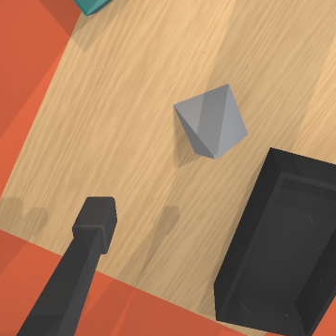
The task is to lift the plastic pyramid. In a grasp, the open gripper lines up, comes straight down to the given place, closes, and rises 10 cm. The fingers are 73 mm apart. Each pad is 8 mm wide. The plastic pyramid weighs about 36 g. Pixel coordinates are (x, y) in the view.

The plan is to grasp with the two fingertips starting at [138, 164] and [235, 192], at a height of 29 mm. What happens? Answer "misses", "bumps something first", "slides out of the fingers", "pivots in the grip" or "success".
misses
